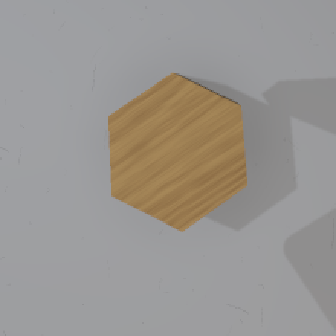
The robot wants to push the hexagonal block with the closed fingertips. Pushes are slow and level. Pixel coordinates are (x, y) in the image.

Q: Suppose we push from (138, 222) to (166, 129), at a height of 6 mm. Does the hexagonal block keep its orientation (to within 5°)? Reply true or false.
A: false
